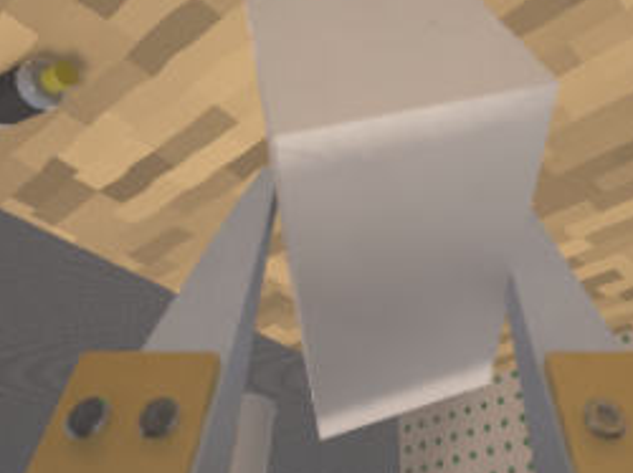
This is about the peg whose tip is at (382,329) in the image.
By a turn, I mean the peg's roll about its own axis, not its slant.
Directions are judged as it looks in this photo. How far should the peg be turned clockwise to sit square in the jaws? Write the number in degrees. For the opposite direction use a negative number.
17
